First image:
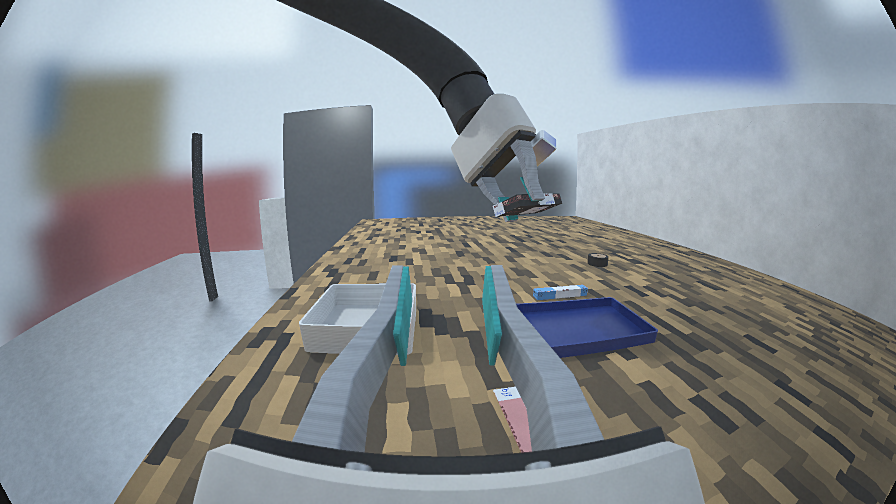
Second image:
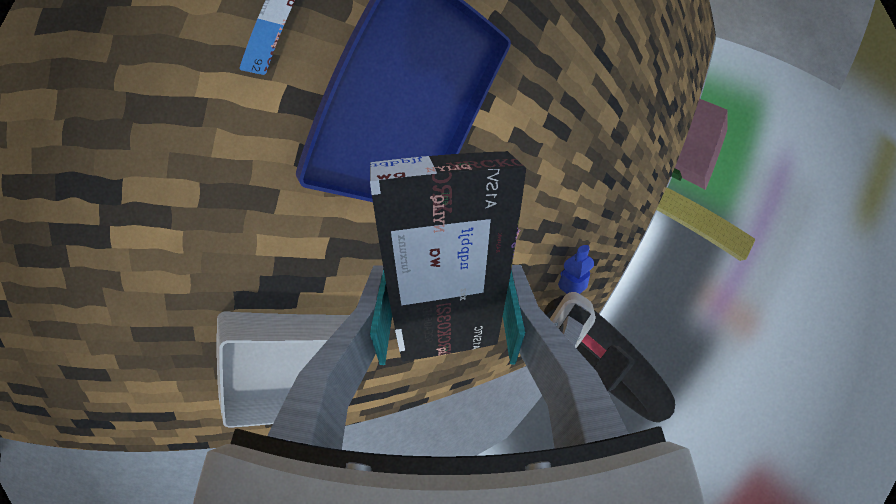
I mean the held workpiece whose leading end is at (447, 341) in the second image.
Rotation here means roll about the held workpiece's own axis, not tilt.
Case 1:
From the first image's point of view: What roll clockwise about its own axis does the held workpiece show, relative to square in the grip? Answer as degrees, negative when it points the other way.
12
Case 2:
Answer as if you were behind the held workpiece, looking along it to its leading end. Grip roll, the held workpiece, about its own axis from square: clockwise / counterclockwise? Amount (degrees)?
Counterclockwise, 12°
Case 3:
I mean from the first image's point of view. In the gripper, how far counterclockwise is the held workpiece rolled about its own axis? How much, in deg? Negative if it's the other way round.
-12
